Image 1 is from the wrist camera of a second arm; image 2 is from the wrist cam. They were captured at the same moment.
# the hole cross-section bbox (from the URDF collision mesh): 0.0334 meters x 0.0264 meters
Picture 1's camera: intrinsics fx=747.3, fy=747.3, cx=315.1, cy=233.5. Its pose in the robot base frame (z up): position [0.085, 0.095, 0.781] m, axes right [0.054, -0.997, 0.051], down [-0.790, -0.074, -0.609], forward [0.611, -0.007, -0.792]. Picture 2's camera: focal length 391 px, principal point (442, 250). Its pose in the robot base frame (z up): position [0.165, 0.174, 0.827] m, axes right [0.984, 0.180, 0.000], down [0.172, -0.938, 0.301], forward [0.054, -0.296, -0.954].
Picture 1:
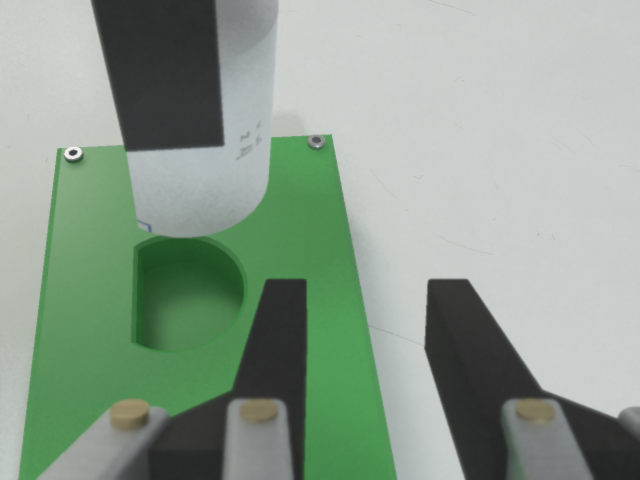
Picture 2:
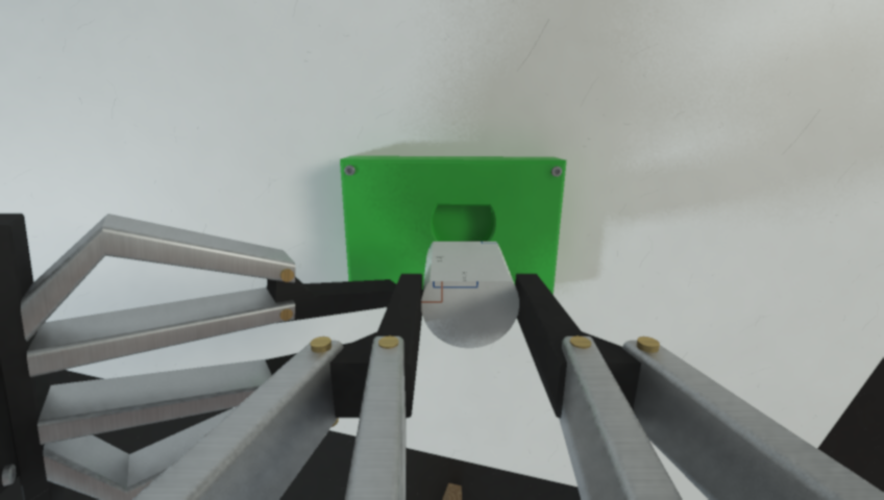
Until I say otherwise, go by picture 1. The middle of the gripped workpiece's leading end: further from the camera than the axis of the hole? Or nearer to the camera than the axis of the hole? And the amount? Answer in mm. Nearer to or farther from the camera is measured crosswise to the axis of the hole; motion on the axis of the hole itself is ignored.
nearer, 2.3 mm
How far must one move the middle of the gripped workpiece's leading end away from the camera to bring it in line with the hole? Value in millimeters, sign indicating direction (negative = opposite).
2.3
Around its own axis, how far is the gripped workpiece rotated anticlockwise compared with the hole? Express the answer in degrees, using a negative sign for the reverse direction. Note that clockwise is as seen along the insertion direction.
0.3
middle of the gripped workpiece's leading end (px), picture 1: (186, 172)
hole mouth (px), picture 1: (176, 289)
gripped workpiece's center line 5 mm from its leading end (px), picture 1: (185, 155)
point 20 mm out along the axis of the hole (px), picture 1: (167, 240)
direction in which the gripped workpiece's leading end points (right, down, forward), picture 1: [-0.09, 0.61, 0.79]
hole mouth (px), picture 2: (463, 223)
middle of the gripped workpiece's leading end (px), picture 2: (464, 262)
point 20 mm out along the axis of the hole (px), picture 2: (465, 233)
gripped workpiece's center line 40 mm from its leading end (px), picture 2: (470, 306)
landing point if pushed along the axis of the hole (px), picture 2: (459, 235)
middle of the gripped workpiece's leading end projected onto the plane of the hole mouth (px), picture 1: (202, 292)
